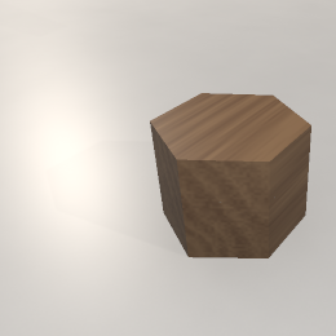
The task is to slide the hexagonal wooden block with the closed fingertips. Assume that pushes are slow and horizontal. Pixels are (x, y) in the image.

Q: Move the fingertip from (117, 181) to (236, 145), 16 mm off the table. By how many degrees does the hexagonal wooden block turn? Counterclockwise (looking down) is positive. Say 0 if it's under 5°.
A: -43

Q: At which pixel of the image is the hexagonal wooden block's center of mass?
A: (233, 171)

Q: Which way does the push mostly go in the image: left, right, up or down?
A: right
